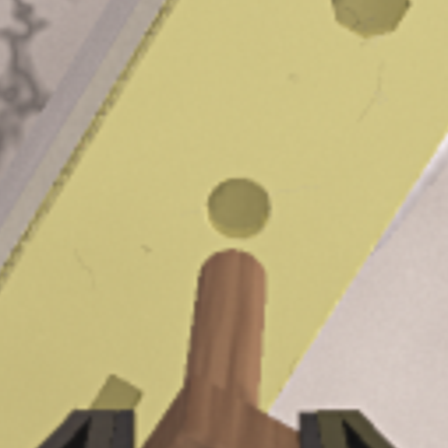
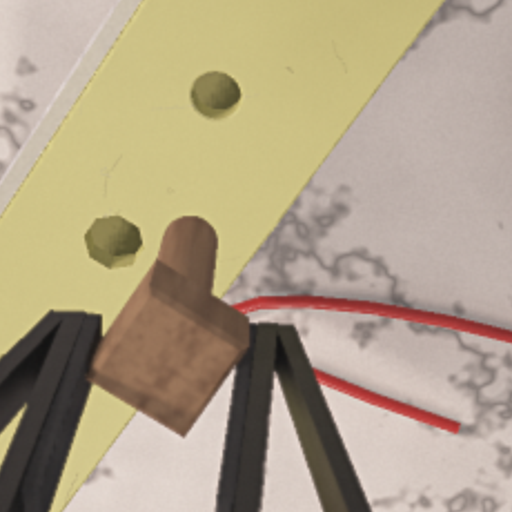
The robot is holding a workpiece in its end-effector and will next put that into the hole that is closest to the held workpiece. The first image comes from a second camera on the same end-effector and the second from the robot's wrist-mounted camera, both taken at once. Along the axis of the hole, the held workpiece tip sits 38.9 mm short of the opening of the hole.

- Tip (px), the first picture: (232, 279)
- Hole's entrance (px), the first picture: (237, 209)
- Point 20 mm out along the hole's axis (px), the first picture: (239, 257)
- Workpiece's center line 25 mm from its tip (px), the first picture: (217, 422)
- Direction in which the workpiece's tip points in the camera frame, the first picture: [0.05, -0.36, 0.93]
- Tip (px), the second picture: (190, 241)
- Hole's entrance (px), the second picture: (216, 96)
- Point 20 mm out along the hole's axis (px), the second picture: (201, 150)
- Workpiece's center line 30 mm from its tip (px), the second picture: (172, 334)
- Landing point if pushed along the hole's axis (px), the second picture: (221, 118)
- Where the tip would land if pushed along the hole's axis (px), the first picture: (230, 180)

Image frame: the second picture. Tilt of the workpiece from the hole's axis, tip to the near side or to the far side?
Far side

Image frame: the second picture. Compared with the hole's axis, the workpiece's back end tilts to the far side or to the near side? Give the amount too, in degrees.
Near side, 10°

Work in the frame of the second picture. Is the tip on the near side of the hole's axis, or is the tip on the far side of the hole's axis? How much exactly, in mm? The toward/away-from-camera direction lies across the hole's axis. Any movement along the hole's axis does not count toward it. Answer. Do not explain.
Far side, 3 mm

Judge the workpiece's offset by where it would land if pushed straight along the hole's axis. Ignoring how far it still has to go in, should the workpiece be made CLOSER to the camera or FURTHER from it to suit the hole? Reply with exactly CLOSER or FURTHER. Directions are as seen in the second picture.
CLOSER
